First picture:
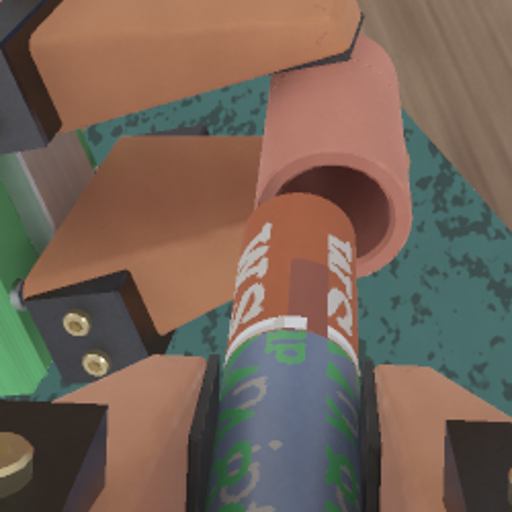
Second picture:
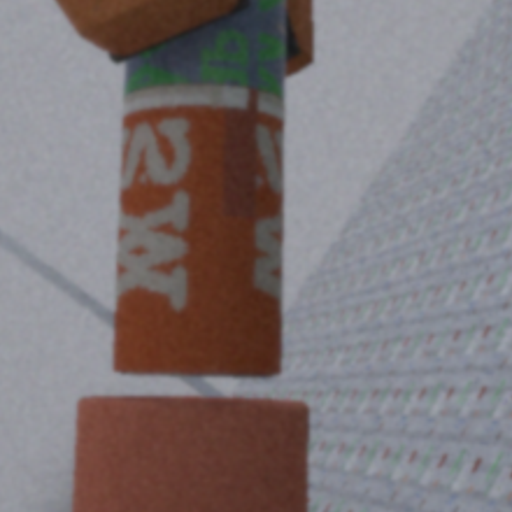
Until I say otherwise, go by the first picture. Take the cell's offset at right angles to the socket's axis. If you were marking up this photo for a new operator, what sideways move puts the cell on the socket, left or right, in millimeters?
Right, 4.2 mm
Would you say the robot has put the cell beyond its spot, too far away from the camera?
Yes
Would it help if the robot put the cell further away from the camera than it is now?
No
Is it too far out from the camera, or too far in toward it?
Too far out from the camera, 1.8 mm.
